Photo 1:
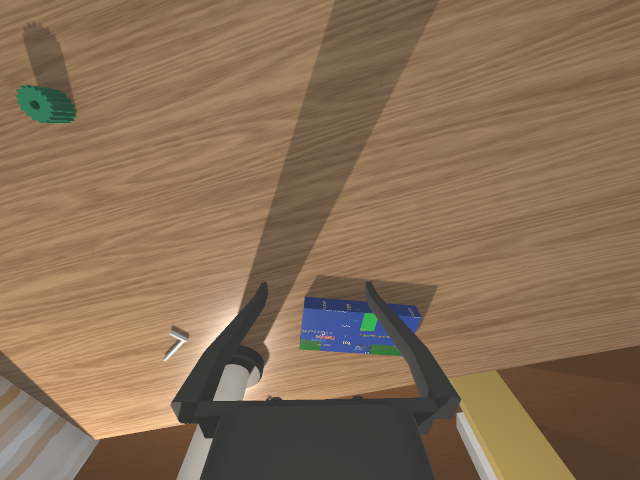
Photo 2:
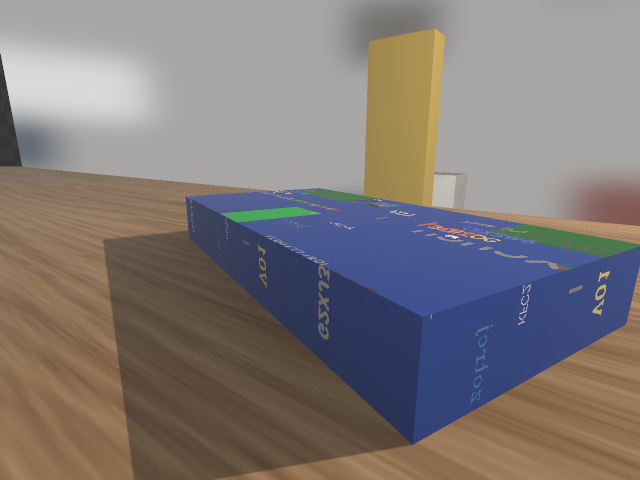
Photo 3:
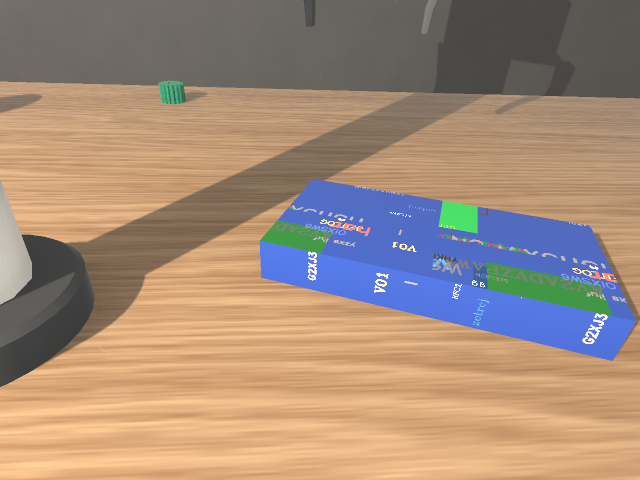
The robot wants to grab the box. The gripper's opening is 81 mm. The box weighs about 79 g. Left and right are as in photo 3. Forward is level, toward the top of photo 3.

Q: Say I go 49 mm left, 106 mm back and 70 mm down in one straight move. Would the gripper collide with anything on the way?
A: No.
